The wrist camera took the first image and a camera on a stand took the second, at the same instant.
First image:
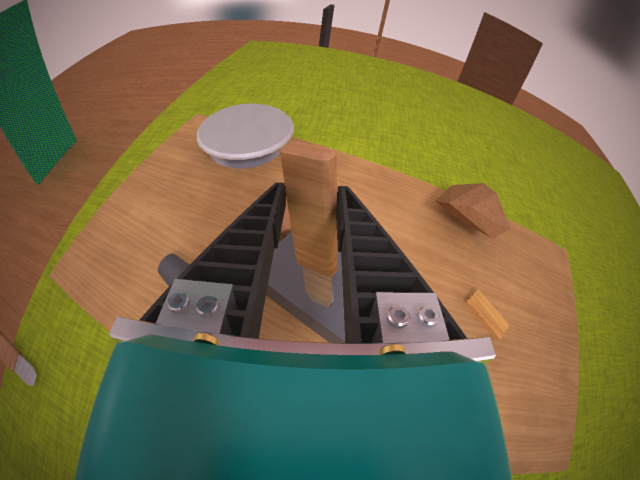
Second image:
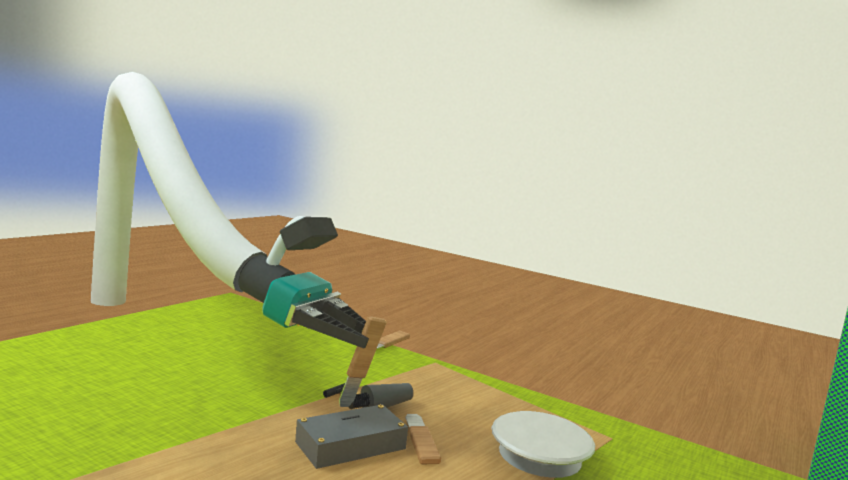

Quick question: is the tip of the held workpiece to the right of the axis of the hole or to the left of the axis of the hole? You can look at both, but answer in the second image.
left

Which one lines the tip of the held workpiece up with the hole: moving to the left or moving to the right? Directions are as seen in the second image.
right

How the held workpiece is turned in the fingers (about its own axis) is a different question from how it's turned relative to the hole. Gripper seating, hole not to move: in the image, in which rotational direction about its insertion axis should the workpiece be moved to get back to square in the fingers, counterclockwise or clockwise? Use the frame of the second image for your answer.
Counterclockwise

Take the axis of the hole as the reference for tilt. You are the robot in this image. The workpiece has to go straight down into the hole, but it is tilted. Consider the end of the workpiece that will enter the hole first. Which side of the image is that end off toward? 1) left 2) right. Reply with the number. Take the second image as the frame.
1

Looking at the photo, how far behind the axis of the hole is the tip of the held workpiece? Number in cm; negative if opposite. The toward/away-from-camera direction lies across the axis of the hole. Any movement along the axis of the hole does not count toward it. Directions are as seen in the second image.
0.50

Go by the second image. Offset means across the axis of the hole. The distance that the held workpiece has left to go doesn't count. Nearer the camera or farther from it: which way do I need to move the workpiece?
Nearer the camera.

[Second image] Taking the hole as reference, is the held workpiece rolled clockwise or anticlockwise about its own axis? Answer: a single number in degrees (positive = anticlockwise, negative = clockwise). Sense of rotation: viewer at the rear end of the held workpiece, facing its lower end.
5

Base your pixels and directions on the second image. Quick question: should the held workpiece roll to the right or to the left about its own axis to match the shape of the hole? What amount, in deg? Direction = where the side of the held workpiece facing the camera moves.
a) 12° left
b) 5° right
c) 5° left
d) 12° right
c

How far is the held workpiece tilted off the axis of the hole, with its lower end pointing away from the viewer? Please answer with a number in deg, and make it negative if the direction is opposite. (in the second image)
-2

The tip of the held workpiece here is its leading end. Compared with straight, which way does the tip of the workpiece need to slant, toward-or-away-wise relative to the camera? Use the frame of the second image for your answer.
Away from the camera
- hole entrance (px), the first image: (319, 294)
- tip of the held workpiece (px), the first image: (320, 303)
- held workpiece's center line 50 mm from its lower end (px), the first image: (315, 245)
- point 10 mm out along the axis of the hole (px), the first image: (321, 288)
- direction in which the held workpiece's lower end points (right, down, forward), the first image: [0.05, 0.72, 0.69]
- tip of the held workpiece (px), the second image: (343, 406)
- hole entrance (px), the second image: (350, 417)
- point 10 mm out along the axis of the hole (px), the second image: (351, 408)
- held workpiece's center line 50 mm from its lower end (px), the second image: (360, 363)
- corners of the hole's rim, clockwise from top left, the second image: (341, 418), (358, 415), (359, 416), (343, 419)
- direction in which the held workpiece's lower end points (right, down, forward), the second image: [-0.36, 0.93, 0.10]
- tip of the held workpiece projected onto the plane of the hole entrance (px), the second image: (343, 414)
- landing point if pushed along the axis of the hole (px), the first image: (318, 308)
